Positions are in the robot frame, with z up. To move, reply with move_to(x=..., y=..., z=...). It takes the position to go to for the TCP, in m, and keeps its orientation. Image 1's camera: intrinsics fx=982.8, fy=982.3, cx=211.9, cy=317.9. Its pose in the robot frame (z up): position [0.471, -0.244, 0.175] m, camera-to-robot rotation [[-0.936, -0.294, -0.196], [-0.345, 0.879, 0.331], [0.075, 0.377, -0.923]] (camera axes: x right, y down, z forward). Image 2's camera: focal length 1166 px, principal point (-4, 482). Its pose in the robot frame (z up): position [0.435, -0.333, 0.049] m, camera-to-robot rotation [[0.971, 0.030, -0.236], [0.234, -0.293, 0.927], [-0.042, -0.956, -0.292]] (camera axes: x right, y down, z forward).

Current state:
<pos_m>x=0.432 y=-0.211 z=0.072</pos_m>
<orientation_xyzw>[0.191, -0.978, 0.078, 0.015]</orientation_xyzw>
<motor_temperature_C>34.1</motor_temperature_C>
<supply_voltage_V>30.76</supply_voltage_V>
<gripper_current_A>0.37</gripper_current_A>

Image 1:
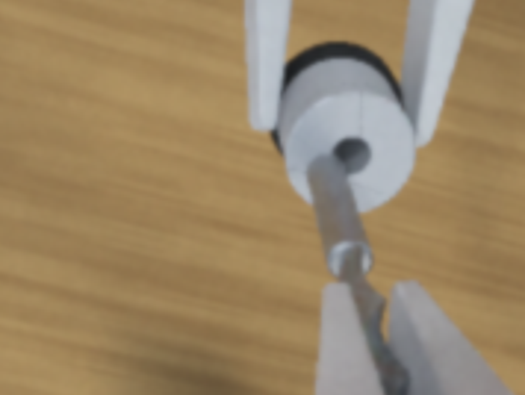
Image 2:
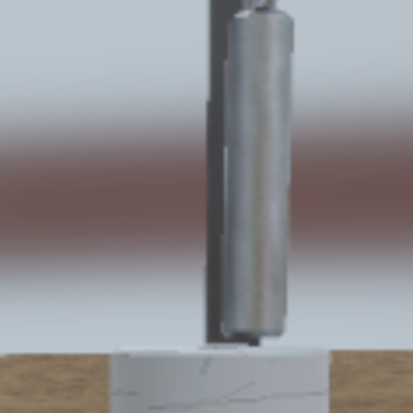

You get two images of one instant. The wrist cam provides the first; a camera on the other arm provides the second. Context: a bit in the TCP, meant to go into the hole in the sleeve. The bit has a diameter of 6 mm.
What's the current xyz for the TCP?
x=0.432 y=-0.211 z=0.072
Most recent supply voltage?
30.76 V
